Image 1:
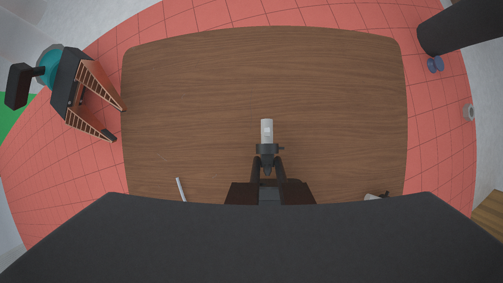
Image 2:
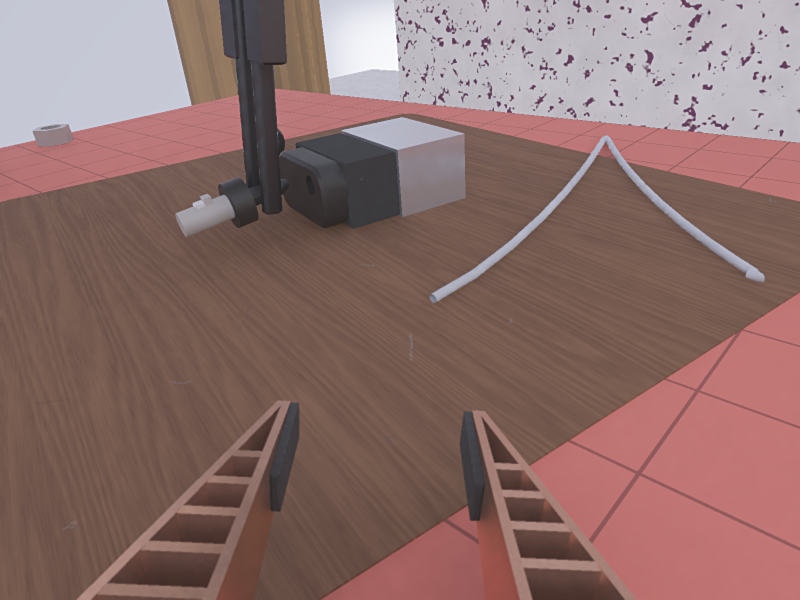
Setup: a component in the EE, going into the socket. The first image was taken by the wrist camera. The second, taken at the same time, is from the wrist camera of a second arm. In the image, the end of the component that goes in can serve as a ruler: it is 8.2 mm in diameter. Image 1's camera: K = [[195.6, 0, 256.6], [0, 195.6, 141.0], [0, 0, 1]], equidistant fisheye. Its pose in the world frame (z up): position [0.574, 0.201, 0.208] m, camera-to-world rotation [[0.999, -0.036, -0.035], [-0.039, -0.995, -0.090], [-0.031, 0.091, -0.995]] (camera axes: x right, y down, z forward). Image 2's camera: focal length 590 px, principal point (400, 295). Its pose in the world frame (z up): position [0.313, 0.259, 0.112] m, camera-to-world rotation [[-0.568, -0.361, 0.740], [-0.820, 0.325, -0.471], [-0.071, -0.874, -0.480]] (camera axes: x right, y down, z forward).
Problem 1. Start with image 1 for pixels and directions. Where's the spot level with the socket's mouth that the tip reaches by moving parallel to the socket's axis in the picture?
(267, 184)

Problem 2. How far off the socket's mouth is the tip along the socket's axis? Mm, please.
9.3 mm

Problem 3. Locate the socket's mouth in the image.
(261, 184)

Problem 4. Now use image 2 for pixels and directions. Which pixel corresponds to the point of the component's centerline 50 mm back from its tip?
(189, 222)

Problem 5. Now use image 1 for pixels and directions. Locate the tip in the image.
(267, 175)

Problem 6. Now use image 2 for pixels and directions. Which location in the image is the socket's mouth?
(310, 185)

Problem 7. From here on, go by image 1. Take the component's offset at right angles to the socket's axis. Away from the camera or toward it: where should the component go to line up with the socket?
Away from it

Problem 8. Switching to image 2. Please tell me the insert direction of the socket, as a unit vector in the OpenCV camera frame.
[0.84, -0.31, 0.45]

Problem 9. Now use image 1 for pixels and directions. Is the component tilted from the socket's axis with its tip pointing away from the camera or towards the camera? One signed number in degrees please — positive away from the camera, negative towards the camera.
-7

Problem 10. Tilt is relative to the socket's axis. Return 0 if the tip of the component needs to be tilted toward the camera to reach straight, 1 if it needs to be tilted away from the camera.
1

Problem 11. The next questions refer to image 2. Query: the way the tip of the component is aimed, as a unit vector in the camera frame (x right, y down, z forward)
[0.82, -0.43, 0.39]

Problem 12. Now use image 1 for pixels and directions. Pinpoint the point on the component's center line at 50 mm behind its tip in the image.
(266, 123)

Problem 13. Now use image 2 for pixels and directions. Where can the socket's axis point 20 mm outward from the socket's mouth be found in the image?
(271, 194)

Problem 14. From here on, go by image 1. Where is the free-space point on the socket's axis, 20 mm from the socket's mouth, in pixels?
(261, 164)

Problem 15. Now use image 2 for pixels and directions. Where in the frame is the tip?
(287, 183)

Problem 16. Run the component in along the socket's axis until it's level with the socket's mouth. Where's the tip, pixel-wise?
(304, 178)

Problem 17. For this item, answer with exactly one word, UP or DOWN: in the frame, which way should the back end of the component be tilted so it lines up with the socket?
UP

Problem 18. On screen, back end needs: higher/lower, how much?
Higher, 7°
